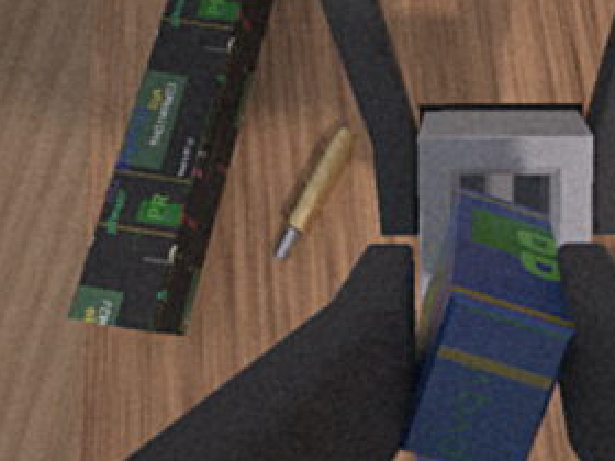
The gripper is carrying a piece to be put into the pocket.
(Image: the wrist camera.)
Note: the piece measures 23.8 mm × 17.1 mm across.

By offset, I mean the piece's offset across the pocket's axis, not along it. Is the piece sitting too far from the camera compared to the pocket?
No

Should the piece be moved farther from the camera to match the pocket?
Yes

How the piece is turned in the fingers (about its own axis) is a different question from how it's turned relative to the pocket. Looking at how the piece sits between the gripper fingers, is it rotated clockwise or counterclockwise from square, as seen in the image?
Clockwise

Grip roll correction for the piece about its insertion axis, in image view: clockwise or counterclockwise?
counterclockwise

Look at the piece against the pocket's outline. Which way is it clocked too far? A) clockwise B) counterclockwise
A

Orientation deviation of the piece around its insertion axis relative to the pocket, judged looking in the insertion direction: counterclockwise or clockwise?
clockwise

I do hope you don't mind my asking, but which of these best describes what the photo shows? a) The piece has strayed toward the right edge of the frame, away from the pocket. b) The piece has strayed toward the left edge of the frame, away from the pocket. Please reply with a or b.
b
